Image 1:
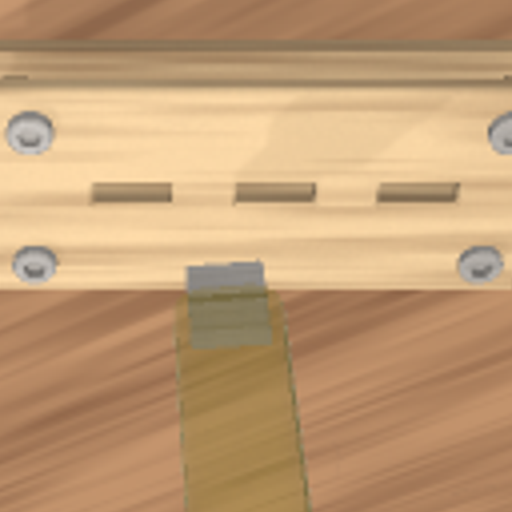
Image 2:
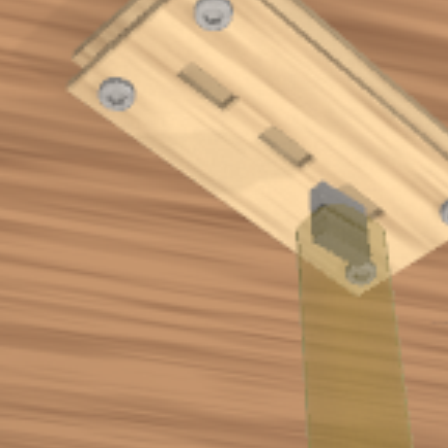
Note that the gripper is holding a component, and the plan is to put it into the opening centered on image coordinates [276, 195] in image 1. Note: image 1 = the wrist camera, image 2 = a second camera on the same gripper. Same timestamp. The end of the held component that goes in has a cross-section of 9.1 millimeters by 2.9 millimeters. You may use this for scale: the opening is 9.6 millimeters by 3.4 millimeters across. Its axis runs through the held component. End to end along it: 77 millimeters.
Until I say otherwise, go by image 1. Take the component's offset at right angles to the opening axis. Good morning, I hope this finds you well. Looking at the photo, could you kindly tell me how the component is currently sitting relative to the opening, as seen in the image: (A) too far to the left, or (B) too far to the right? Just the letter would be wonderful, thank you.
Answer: A

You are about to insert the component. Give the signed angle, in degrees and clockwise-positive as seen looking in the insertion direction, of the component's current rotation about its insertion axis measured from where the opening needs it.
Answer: -6°

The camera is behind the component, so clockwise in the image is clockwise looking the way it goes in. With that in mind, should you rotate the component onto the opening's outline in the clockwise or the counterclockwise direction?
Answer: Rotate it in the clockwise direction.

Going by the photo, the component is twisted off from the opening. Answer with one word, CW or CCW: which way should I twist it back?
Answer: CW

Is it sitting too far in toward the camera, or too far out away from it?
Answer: Too far out away from it

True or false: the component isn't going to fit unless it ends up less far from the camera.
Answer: True

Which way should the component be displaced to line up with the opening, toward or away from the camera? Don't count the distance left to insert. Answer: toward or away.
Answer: toward
